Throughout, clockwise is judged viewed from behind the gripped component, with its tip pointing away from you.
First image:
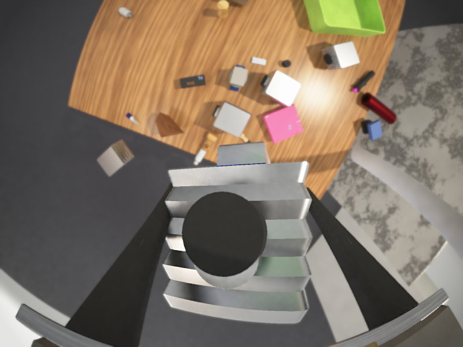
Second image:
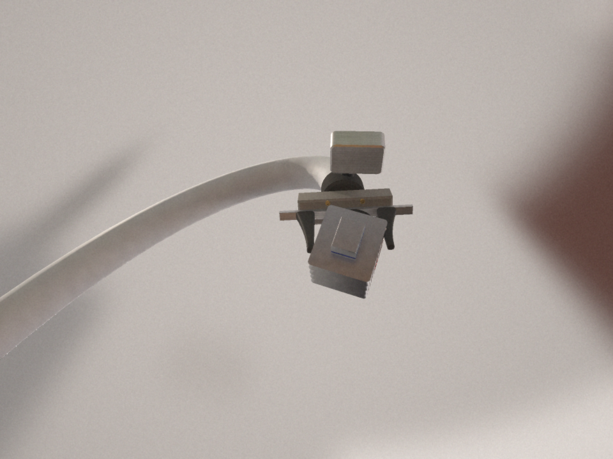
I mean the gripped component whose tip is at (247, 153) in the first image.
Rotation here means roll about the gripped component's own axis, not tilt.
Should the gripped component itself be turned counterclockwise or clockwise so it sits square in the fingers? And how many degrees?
20° clockwise

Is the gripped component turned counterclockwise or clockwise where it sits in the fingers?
Counterclockwise
